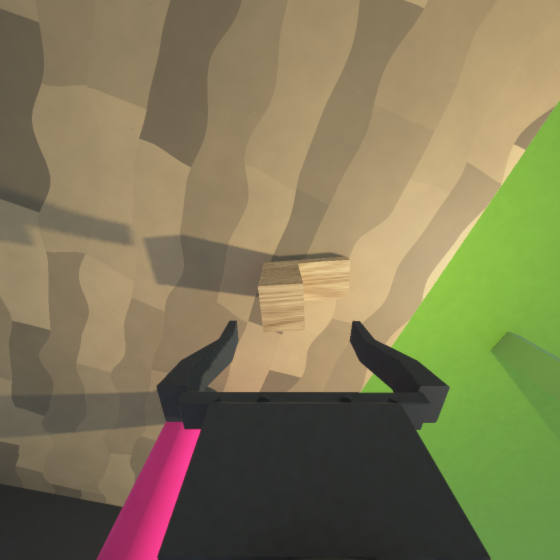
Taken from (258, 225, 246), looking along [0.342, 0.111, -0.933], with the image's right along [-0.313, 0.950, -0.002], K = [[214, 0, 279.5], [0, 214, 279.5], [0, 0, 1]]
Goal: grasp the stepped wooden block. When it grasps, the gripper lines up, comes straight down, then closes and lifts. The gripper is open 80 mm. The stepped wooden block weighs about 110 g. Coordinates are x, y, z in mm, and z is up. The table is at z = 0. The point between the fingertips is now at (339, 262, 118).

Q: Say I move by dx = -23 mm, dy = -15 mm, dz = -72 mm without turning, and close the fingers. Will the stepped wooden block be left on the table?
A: Yes.

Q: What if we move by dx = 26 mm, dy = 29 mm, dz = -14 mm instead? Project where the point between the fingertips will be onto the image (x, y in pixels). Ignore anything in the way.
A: (315, 355)

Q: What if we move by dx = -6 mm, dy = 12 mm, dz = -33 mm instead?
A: (308, 306)

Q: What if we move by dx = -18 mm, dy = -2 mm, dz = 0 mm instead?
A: (300, 308)

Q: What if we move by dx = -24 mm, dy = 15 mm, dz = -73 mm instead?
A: (312, 272)

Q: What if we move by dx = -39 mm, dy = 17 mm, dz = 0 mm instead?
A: (339, 290)

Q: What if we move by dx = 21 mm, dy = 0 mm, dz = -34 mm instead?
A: (284, 327)

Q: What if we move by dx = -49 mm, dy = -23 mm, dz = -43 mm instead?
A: (284, 243)

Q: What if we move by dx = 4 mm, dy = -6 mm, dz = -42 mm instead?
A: (283, 304)
